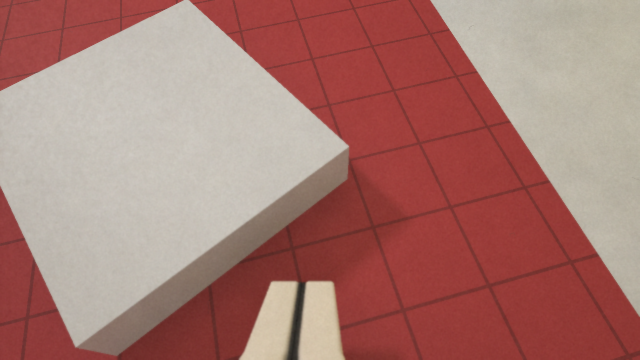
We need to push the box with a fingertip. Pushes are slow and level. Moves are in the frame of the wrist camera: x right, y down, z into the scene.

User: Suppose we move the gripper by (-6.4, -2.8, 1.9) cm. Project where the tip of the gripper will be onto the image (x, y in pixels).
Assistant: (129, 214)

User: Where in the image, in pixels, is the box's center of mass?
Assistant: (158, 144)

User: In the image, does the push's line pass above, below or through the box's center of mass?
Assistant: Below it

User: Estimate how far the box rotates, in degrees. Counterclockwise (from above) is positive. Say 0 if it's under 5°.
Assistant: -24

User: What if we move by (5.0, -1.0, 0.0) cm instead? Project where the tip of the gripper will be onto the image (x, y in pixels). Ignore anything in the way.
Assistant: (461, 277)
